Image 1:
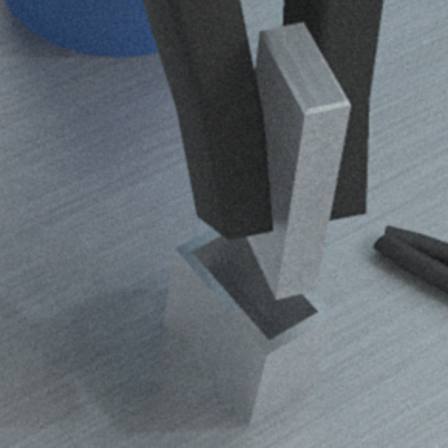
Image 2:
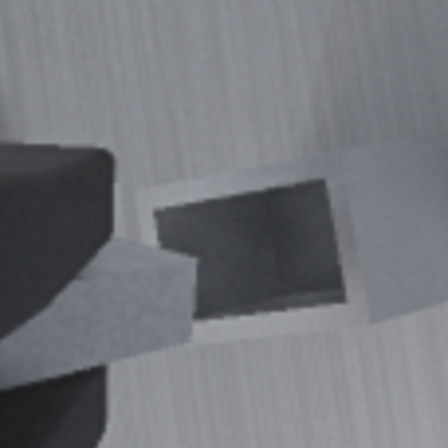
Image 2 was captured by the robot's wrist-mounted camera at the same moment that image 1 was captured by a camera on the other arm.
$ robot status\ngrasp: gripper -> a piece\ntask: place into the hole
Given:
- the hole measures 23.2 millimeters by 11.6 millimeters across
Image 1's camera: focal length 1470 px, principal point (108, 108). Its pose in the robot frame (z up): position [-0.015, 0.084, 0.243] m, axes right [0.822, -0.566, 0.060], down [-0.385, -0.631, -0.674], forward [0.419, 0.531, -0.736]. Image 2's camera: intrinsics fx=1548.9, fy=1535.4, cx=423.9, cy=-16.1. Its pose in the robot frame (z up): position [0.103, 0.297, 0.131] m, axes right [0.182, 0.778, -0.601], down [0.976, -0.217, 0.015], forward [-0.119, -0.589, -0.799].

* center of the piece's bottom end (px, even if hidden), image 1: (275, 255)
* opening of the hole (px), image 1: (254, 281)
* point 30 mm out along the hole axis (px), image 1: (277, 176)
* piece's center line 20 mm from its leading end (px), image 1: (286, 180)
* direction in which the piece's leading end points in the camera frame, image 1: [-0.01, 0.70, 0.72]
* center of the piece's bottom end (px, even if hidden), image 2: (120, 277)
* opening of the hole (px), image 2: (245, 253)
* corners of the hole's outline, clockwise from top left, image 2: (152, 209), (325, 176), (347, 302), (171, 325)
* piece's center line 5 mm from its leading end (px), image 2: (79, 285)
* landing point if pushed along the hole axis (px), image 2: (217, 256)
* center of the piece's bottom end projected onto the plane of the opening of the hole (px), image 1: (265, 295)
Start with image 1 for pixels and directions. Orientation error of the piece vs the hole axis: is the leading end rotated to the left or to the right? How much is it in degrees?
3.0° right
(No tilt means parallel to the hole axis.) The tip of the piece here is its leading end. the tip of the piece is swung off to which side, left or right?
right
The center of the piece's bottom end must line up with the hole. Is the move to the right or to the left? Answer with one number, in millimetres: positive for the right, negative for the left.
-2.7
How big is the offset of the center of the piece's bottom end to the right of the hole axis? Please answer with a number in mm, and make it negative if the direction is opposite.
2.7
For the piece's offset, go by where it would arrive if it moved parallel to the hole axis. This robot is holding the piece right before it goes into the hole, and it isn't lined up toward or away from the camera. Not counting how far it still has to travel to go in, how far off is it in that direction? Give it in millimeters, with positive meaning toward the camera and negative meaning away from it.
+2.5 mm
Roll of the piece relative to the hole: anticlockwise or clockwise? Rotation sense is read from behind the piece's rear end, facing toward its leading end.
clockwise
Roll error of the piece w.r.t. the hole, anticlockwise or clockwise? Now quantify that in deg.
17.8° clockwise
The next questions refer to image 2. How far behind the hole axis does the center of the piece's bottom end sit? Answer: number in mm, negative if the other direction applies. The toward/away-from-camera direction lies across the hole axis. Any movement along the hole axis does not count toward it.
3.7
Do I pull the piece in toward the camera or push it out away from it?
Pull it in toward the camera, 3.7 mm.
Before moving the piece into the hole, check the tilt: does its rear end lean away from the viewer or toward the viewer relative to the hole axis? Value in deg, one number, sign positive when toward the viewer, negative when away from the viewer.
2.9
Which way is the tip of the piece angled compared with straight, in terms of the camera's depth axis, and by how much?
Away from the camera, 2.9°
